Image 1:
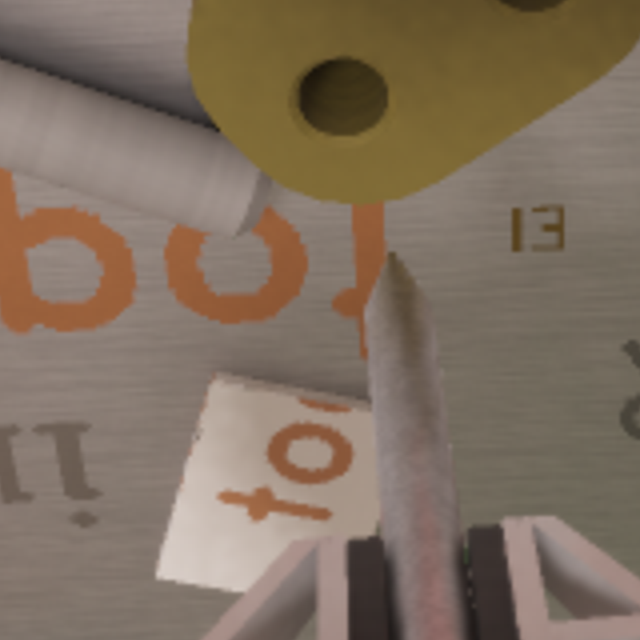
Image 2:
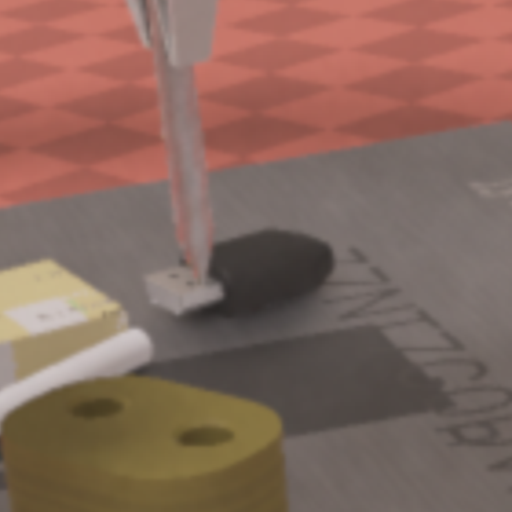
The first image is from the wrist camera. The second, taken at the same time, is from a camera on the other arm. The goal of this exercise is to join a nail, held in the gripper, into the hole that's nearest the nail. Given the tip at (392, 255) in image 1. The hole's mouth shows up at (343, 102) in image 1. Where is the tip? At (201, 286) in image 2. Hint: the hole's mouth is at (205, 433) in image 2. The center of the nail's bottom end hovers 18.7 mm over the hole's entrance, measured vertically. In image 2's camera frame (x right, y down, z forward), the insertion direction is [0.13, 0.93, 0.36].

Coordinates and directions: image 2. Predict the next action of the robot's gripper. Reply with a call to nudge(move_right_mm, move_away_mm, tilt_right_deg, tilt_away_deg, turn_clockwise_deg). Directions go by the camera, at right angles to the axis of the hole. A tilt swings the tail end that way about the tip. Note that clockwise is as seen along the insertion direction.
nudge(-1.3, -3.8, 2, -2, 0)
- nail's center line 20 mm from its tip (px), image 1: (411, 432)
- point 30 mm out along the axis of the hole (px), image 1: (344, 330)
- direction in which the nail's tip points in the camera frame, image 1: [-0.07, -0.51, 0.86]
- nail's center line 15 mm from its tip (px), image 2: (187, 174)
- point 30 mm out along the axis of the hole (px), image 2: (184, 212)
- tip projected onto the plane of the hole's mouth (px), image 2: (214, 420)
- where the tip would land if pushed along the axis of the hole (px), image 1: (386, 123)
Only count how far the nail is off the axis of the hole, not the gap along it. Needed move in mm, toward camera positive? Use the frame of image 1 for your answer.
2 mm
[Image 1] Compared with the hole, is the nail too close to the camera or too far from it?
Too far
